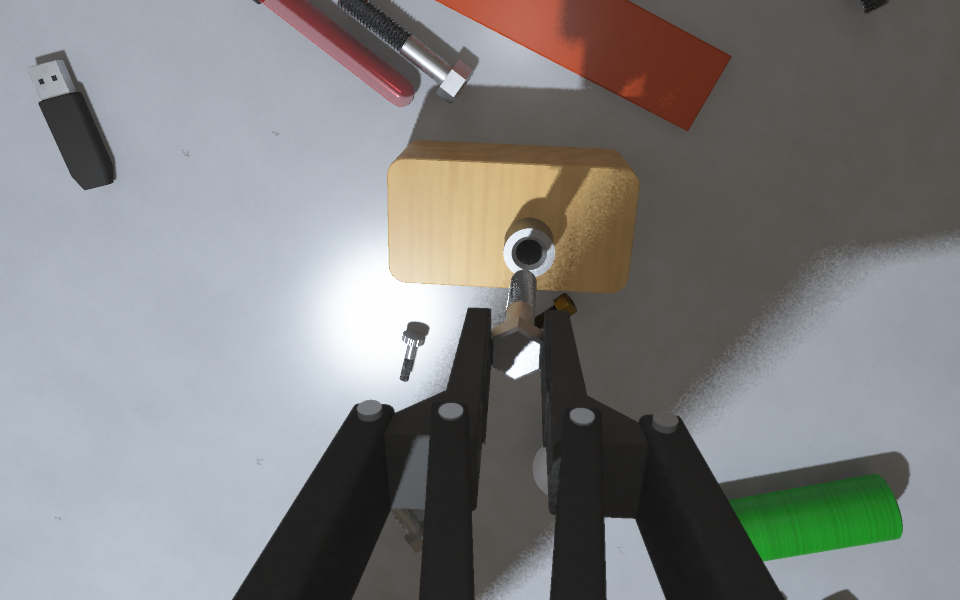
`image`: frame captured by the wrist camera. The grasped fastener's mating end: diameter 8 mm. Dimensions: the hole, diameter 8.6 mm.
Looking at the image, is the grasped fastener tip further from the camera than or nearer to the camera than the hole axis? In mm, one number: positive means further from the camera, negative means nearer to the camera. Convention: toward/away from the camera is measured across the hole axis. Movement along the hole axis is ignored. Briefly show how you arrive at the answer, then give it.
Tip at (523, 281), hole at (529, 253)
Gap along the axis ≈ 14.5 mm
Pushed straight in, it lands at (523, 265)
Its miss has a component of 12.2 px further from the camera
Scale that way ≈ 2.96 px/mm
Offset = 12.2 / 2.96 = 4.1 mm
Final answer: 4.1
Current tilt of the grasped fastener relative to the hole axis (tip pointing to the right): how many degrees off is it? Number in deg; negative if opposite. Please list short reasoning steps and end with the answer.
Tip at (523, 281)
50 mm back along its center line: (516, 354)
If it were straight, that would be at (524, 354)
The difference has a component of 8.1 px to the left
At about 4.22 px/mm, that's 8.1 / 4.22 = 1.9 mm
Its rear end leans asin(1.9 / 50) = 2° that way, so its tip points to the right
Final answer: 2
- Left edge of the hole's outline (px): (515, 253)
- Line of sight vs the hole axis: 18°
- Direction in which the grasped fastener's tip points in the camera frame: [0.09, -0.38, 0.92]
